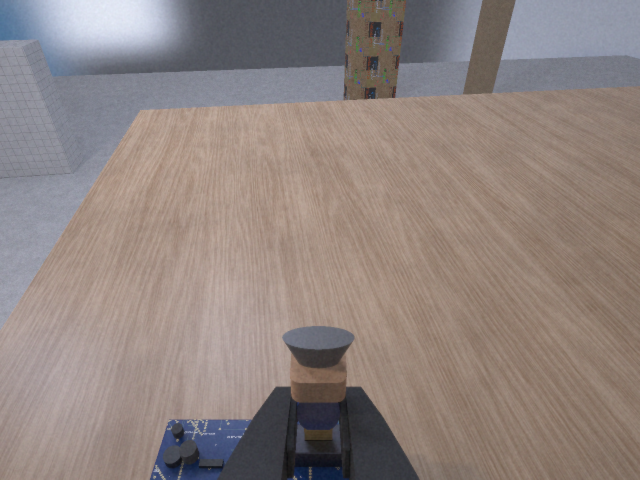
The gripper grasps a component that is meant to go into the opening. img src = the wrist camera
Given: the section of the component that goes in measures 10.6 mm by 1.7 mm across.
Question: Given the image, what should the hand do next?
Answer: It's lined up and straight, so push it straight in.
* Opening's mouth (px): (318, 438)
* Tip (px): (318, 438)
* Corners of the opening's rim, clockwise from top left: (304, 435), (332, 435), (332, 440), (304, 440)
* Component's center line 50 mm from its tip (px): (318, 355)
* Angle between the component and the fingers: 70°
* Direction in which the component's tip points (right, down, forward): [0.00, 0.81, 0.59]
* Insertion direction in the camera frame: [0.00, 0.81, 0.59]
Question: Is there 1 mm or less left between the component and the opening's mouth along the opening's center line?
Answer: Yes
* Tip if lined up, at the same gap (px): (318, 438)
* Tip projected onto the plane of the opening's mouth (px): (318, 438)
